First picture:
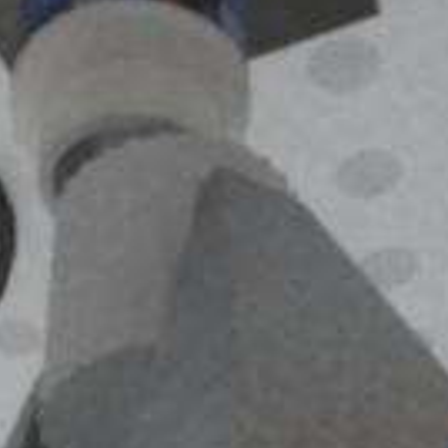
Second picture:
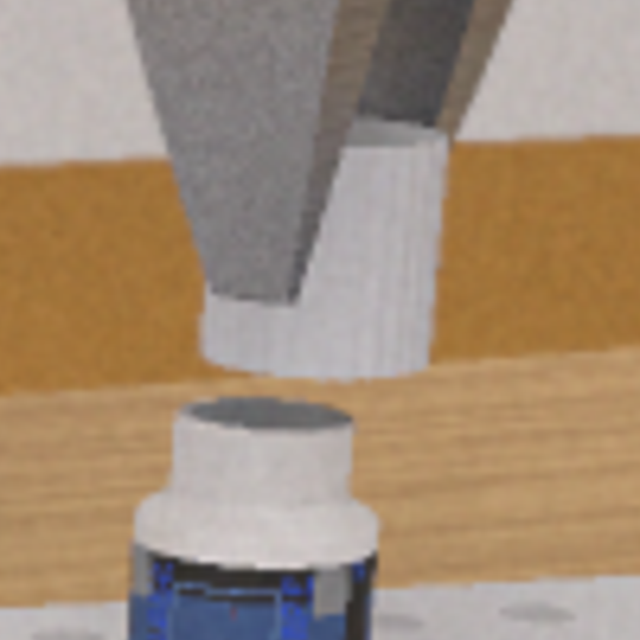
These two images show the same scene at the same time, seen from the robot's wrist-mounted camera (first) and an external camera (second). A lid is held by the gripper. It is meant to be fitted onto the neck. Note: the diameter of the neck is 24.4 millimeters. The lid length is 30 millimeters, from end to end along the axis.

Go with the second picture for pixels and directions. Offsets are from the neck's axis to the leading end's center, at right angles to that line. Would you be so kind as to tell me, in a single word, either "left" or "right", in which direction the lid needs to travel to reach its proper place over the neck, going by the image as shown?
left
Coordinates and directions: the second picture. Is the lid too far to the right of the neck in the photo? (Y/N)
Y
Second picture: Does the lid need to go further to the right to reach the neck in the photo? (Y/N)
N
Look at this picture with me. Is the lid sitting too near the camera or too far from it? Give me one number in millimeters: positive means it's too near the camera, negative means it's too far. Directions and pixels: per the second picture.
-1 mm
